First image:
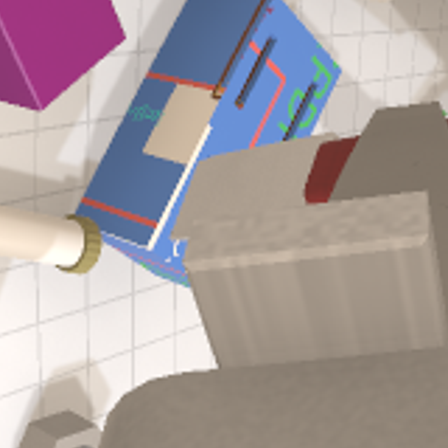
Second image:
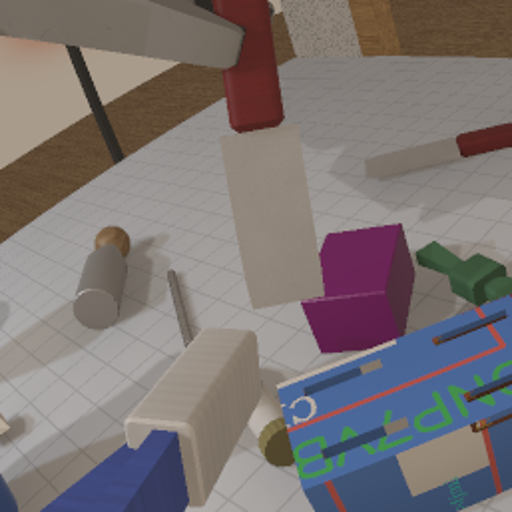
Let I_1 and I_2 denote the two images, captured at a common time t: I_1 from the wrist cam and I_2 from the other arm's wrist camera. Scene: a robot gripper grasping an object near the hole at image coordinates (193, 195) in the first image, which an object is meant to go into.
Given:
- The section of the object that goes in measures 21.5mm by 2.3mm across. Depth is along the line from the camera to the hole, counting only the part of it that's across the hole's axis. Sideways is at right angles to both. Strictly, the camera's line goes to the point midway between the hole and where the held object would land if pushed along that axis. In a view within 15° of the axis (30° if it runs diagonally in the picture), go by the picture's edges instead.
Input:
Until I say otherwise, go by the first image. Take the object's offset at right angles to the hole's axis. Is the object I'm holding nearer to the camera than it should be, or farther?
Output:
It's nearer than it should be.
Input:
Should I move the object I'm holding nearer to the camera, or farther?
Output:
I should move it farther.
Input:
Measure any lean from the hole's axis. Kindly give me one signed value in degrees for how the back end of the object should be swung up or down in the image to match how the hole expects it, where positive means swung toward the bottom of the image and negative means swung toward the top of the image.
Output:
+14°
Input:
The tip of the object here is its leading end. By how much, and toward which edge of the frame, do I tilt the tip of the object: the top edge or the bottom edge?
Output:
14° toward the top edge
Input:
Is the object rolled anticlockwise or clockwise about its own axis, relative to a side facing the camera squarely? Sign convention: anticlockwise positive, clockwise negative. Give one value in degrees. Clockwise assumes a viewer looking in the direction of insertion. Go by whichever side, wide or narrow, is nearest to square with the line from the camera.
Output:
-35
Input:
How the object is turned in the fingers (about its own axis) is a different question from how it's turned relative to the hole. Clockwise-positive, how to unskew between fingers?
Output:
+30°
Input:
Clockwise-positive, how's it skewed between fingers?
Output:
-30°
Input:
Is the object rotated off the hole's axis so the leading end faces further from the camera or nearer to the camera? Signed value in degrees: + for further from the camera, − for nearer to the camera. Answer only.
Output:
15
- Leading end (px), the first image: [185, 200]
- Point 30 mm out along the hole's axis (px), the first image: [280, 221]
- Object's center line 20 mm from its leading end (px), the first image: [235, 193]
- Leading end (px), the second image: [288, 302]
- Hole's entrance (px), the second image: [342, 377]
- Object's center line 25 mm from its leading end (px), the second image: [272, 215]
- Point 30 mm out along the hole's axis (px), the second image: [308, 291]
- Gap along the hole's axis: 16.6 mm
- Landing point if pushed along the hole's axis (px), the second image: [307, 345]
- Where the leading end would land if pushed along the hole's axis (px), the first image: [139, 186]
